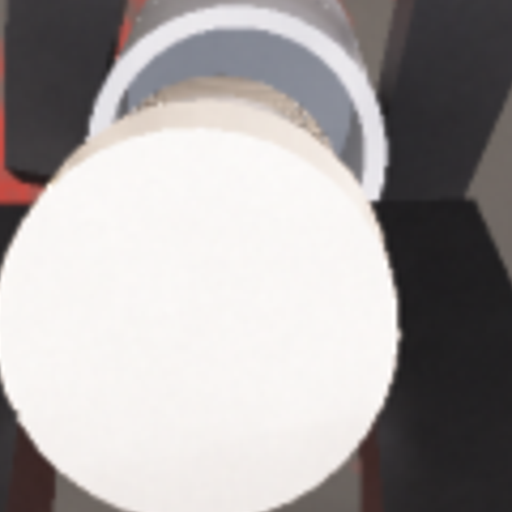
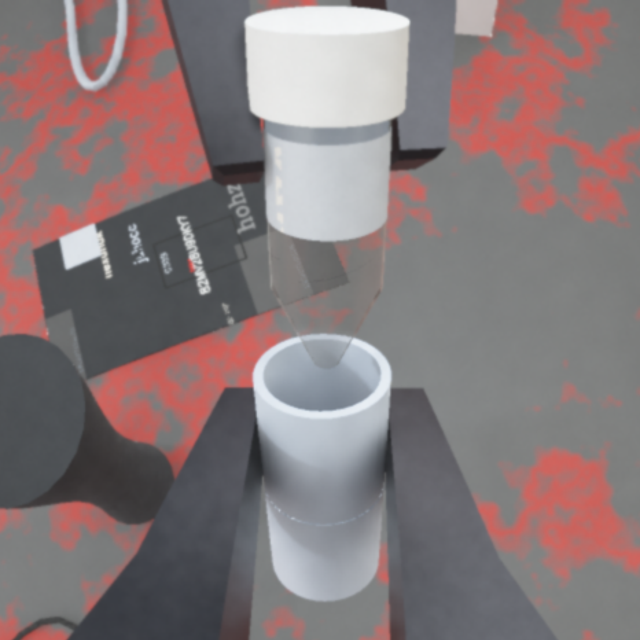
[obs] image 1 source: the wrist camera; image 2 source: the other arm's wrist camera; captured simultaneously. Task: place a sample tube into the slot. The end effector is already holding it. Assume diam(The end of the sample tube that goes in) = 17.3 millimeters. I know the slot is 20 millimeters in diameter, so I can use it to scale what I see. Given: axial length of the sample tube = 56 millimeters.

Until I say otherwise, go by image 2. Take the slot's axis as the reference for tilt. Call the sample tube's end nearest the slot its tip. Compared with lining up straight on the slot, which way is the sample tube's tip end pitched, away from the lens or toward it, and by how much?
Away from the lens, 1.8°
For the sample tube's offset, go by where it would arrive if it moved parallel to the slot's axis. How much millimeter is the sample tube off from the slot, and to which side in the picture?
0.8 mm to the right
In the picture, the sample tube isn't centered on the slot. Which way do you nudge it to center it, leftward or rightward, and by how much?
Leftward, 0.8 mm
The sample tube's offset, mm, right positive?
0.8 mm
